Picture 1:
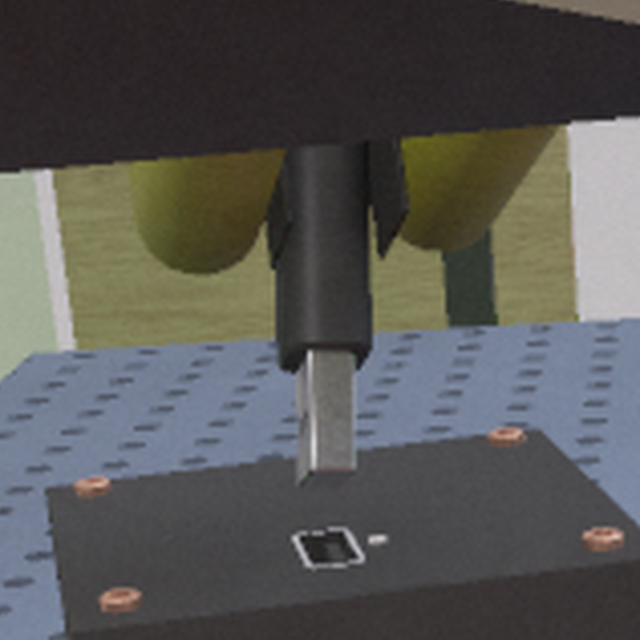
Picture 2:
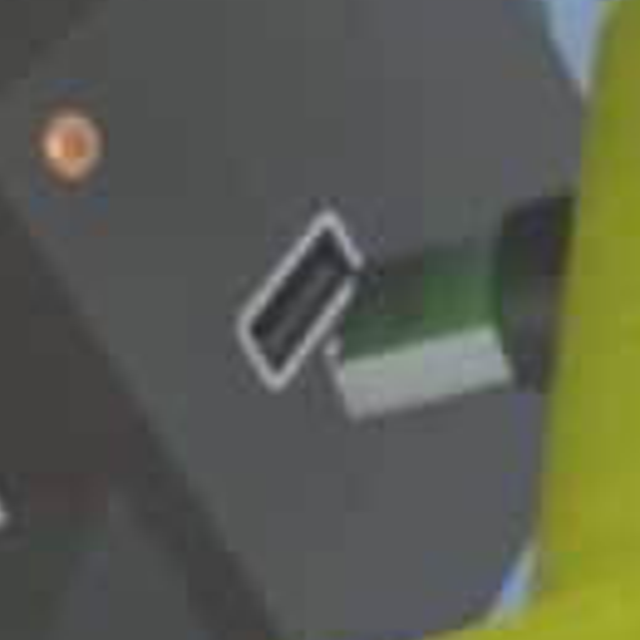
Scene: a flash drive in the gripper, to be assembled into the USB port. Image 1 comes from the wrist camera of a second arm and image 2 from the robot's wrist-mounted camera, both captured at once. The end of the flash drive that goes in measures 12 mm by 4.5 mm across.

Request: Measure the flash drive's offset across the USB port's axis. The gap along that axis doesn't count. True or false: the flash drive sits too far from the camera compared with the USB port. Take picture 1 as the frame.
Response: False

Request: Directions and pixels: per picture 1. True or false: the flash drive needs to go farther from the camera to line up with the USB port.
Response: True

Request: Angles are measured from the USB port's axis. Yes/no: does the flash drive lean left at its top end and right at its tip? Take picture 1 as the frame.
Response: no

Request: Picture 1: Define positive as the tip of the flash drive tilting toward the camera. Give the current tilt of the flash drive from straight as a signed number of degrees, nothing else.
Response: 23

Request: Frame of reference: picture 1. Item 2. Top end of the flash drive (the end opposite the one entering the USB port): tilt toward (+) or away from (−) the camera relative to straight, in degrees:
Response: -23°
